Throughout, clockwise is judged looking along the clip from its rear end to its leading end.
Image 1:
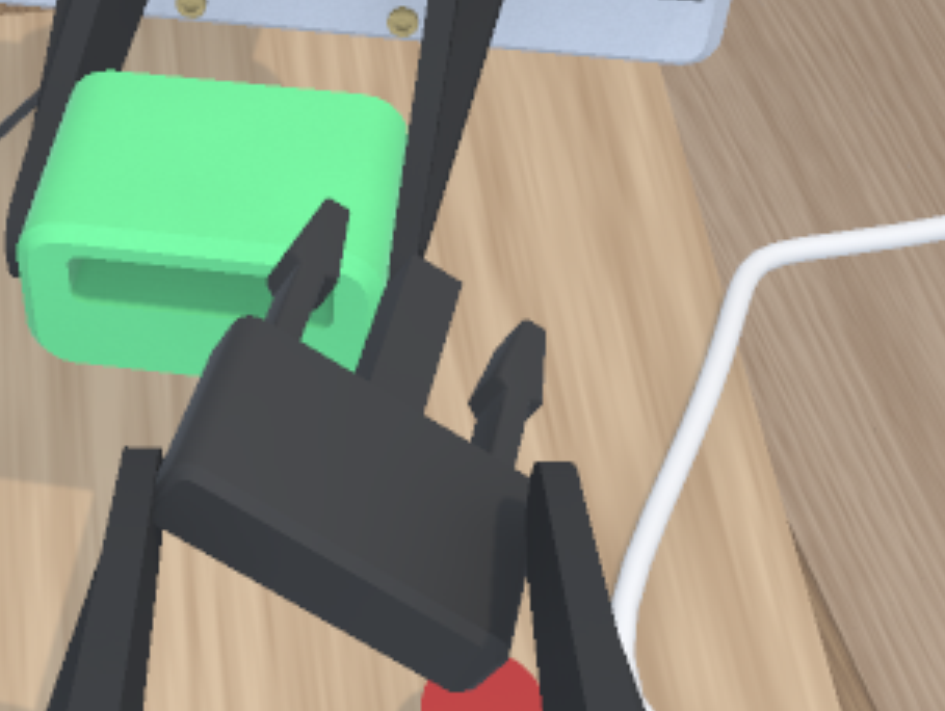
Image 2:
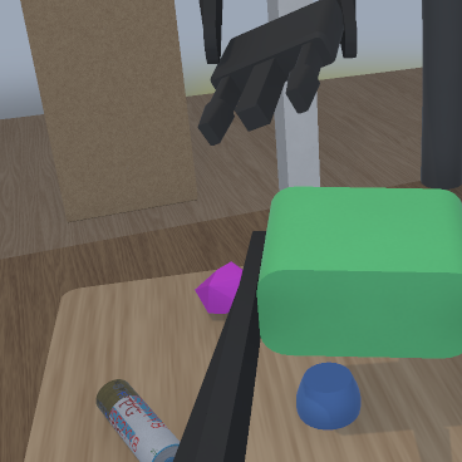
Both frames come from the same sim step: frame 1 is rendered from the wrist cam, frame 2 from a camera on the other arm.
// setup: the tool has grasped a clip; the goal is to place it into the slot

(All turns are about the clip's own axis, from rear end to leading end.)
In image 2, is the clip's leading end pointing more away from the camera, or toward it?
toward
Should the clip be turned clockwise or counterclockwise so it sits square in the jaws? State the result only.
counterclockwise
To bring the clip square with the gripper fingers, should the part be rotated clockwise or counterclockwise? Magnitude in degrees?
counterclockwise, 27°
